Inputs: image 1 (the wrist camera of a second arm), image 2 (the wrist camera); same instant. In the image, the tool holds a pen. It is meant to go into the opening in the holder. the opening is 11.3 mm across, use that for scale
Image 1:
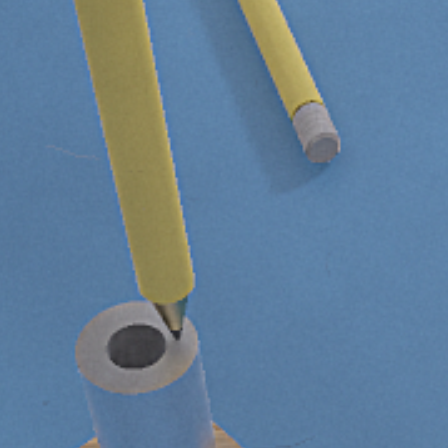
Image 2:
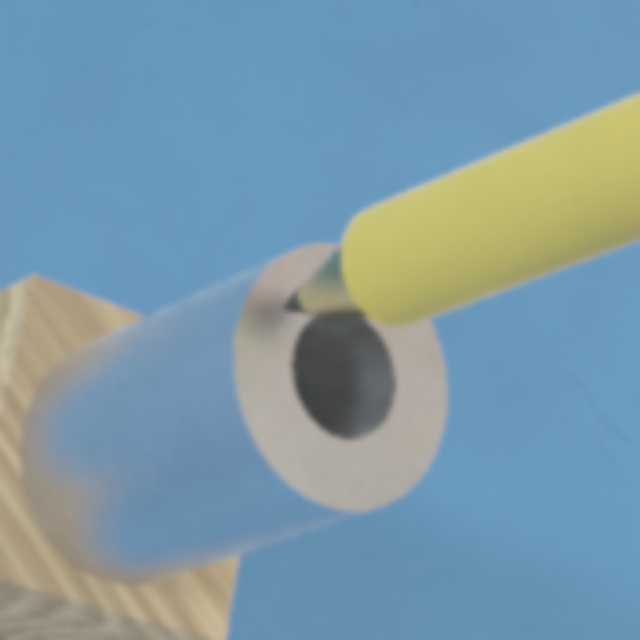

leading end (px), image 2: [288, 306]
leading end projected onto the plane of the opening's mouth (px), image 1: [177, 338]
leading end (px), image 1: [177, 338]
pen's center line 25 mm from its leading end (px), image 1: [156, 234]
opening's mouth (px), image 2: [344, 373]
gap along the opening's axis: 0.2 mm
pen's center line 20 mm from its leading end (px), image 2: [440, 246]
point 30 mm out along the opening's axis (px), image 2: [583, 280]
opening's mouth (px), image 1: [136, 346]
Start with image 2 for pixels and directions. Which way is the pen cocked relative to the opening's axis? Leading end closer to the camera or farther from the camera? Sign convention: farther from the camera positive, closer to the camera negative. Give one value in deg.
0.8
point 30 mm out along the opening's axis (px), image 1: [109, 223]
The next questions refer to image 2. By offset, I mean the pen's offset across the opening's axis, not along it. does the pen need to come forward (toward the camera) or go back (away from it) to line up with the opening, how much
back, 3.4 mm
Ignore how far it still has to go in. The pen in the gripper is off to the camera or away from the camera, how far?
To the camera, 3.4 mm.
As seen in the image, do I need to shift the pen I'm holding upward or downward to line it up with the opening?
downward
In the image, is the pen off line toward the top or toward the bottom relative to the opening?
Toward the top
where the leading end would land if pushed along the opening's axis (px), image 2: [287, 307]
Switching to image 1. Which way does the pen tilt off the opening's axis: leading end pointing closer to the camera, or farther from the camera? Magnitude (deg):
1.2° closer
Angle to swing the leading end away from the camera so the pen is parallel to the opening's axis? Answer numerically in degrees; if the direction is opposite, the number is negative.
1.2
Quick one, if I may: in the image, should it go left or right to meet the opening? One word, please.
left
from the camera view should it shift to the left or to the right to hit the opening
to the left
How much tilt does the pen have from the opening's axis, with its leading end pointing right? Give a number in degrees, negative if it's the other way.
0.7
